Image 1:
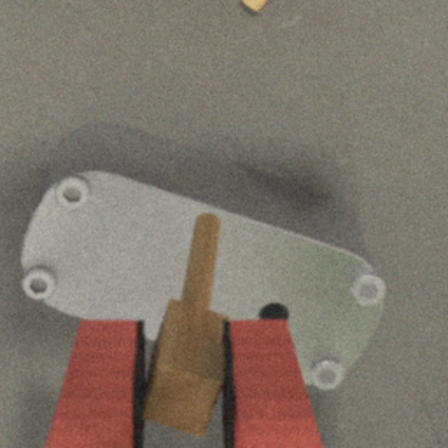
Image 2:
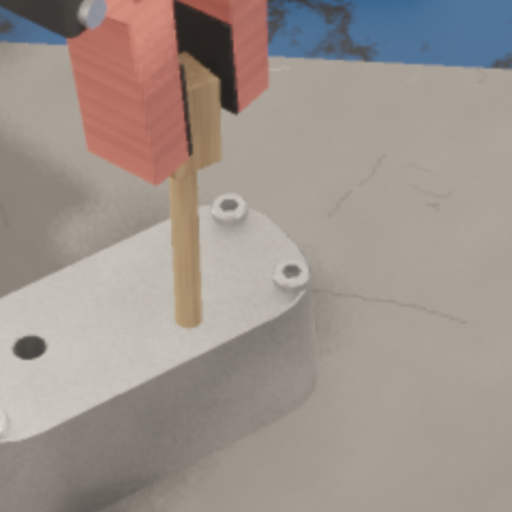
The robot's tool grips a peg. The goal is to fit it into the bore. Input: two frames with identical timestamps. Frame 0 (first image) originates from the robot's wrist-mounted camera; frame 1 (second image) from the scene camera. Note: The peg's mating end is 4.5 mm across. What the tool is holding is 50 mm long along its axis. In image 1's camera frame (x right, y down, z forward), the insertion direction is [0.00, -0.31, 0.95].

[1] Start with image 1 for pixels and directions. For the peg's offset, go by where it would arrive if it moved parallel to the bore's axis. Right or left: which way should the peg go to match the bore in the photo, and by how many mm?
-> Right, 10.5 mm
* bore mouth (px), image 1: (274, 316)
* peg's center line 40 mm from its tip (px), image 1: (186, 359)
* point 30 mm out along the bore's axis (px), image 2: (6, 214)
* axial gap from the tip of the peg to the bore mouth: 9.8 mm
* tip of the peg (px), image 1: (207, 224)
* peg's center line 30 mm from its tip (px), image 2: (182, 173)
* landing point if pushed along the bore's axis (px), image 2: (194, 361)
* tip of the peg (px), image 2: (188, 319)
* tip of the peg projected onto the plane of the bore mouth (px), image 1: (206, 198)
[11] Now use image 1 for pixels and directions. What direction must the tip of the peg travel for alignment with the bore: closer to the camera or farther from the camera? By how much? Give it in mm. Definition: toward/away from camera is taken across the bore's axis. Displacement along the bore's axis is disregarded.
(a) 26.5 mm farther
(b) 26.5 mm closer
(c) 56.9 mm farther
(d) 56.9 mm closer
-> a
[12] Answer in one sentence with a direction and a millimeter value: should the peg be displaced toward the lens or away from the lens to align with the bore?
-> It should be displaced 26.5 mm away from the lens.
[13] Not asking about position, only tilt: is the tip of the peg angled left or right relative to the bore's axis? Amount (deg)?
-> right, 5 deg
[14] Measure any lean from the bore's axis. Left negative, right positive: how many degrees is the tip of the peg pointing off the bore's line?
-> 5°
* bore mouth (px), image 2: (29, 346)
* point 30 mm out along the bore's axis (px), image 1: (289, 418)
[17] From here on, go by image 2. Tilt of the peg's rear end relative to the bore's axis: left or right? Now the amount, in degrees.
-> right, 4 deg
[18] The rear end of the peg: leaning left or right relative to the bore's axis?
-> right
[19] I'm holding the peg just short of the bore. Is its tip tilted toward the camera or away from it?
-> Toward the camera.
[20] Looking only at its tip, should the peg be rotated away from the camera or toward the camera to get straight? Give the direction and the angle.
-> Away from the camera, 4°
